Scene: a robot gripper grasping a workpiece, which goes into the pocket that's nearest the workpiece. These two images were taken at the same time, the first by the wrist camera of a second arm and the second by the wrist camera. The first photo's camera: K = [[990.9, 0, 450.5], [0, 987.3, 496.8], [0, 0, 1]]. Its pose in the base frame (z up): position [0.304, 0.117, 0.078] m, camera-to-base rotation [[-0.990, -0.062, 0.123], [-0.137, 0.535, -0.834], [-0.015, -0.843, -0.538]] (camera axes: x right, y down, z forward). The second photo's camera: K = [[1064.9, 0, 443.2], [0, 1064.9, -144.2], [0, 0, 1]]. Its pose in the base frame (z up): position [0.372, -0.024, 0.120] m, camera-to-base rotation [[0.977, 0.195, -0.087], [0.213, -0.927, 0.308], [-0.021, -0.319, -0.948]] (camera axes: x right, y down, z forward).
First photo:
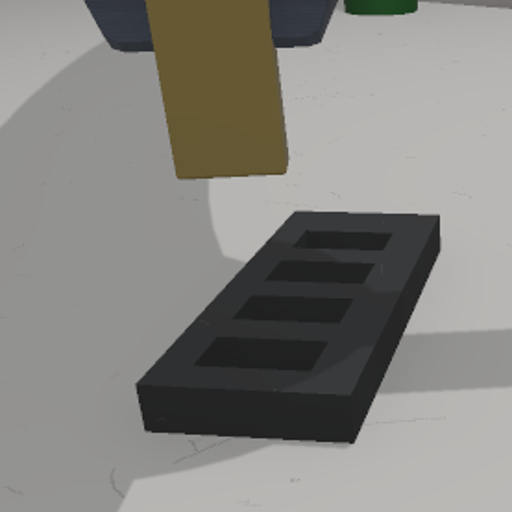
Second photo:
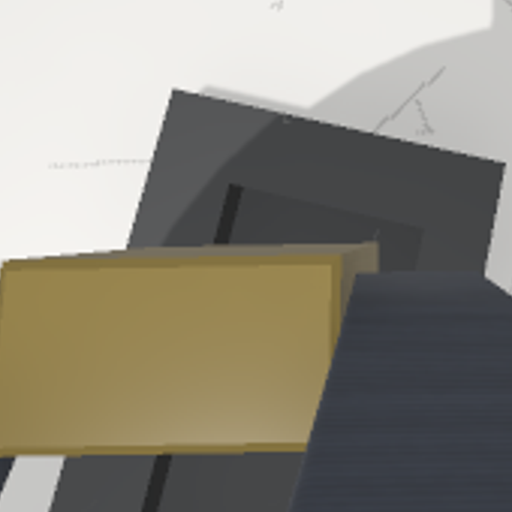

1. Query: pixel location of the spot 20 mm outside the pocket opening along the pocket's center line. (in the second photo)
(276, 281)
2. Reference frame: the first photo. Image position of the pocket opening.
(262, 353)
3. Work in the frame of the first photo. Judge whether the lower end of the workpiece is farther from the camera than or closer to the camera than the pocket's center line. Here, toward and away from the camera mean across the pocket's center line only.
farther
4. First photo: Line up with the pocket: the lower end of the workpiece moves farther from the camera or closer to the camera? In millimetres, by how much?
closer, 1.3 mm
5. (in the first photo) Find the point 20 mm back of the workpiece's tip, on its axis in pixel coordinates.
(214, 28)
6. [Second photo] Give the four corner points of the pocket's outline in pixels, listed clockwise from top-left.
(229, 183), (424, 228), (396, 359), (195, 310)
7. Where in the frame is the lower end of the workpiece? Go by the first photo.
(234, 170)
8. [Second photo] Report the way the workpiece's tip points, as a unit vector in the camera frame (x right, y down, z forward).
[0.01, 0.32, 0.95]
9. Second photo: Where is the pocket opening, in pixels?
(310, 269)
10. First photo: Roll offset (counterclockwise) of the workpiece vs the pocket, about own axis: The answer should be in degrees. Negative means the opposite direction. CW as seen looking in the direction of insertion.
13
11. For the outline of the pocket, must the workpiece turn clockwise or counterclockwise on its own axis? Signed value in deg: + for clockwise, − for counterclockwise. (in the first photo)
13
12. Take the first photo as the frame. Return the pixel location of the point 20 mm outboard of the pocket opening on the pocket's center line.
(247, 237)
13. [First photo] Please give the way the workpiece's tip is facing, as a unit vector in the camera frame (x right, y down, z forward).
[0.03, 0.84, 0.54]
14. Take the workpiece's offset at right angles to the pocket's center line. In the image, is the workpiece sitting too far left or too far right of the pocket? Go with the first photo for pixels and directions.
Left
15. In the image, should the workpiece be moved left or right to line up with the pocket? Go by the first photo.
Right
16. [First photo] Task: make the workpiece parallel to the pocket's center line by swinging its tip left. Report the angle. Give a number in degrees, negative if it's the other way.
1
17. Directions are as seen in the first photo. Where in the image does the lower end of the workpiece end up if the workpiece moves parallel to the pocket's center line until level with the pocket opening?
(258, 350)
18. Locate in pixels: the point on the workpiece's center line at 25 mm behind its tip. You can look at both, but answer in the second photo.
(175, 348)
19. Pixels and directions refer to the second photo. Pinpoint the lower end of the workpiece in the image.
(262, 308)
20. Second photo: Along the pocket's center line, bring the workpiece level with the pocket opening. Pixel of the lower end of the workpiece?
(318, 282)
